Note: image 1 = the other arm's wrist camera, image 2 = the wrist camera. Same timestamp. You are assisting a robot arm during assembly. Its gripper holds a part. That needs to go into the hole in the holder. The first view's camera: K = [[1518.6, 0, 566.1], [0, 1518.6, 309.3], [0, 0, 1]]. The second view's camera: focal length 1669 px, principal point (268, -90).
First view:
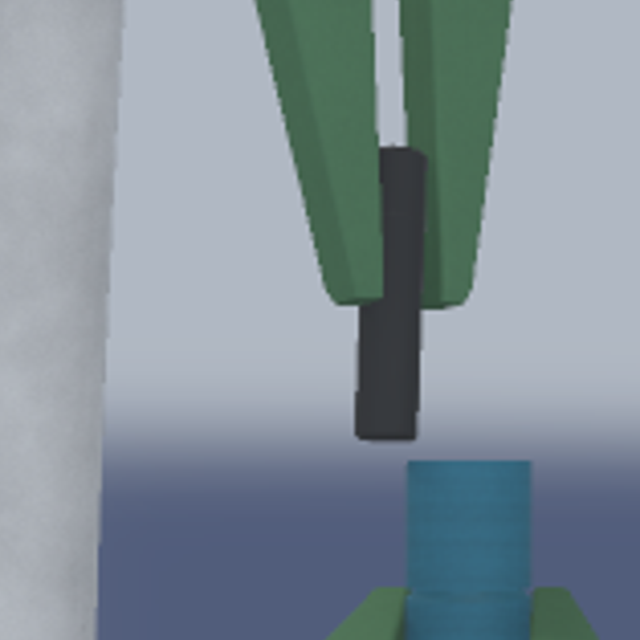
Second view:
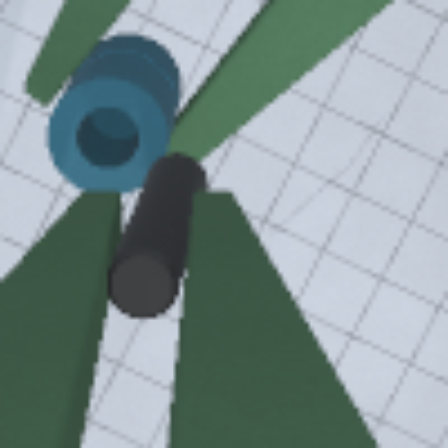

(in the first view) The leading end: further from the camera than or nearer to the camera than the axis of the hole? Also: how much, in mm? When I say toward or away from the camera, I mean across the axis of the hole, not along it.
Nearer, 1 mm
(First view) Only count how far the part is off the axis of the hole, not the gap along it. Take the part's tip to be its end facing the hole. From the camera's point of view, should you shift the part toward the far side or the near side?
The far side
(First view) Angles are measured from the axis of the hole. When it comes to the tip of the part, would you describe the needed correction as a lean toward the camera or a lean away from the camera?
Away
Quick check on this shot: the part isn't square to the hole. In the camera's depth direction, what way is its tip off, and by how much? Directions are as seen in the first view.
Toward the camera, 2°
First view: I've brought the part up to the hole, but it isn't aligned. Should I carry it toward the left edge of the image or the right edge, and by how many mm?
The right edge, 8 mm
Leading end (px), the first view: (385, 440)
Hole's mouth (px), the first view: (469, 460)
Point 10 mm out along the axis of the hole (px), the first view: (470, 362)
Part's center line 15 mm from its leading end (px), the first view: (391, 294)
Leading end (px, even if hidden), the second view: (177, 181)
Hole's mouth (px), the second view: (107, 137)
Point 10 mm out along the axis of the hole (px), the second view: (96, 164)
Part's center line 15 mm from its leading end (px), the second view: (161, 229)
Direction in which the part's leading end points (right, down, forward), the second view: [0.05, -0.14, 0.99]
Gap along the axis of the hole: 2 mm
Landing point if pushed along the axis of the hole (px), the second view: (178, 176)
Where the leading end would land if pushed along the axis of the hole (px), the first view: (385, 460)
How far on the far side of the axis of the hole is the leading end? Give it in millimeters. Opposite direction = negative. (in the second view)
2
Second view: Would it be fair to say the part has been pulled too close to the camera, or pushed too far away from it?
pushed
